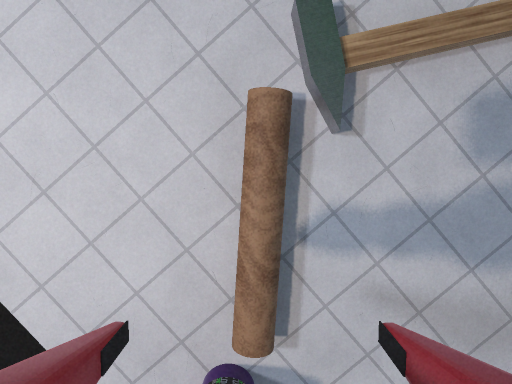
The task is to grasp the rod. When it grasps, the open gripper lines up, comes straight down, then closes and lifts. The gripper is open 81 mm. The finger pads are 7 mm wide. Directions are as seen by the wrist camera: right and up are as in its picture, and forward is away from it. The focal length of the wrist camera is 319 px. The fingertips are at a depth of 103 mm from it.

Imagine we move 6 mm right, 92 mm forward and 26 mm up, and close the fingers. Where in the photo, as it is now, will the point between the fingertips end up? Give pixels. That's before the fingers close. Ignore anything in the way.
[265, 222]

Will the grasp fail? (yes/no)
yes

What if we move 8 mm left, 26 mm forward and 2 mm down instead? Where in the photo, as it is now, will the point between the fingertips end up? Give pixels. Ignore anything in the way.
[234, 308]

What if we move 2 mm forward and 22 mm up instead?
[253, 261]

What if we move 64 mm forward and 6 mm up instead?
[254, 267]

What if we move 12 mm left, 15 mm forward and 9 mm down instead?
[220, 339]

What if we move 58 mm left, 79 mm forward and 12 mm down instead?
[153, 291]

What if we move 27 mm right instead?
[337, 331]
